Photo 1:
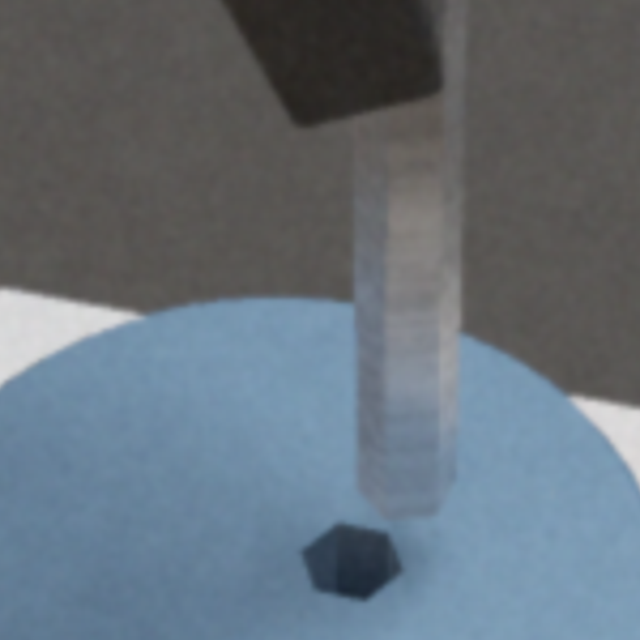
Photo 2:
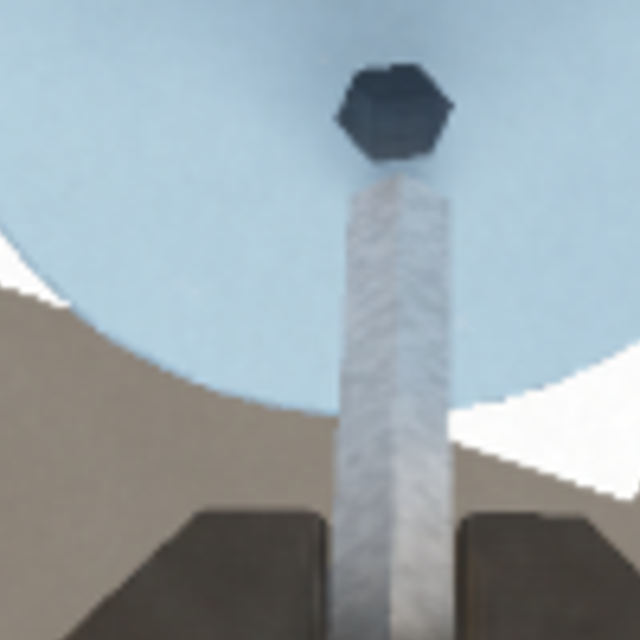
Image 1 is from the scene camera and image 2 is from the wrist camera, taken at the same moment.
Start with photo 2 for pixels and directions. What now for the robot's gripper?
Twist the held hex bit 21° clockwise, as seen from its tail end. Move the held hex bit 3.5 mm closer to the camera. Then slide it straight in.
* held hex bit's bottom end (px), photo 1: (406,489)
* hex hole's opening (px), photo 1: (351,561)
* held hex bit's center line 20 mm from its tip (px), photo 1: (407,272)
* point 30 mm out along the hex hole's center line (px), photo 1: (351,233)
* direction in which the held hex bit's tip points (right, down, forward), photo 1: [0.02, 0.71, 0.71]
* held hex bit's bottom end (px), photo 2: (398,221)
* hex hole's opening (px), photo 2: (394,113)
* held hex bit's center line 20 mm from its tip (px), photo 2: (395,408)
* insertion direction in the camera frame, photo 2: [-0.02, -0.41, 0.91]
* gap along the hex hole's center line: 6.2 mm
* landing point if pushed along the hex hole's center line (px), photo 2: (398,168)
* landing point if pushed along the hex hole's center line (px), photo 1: (405,553)
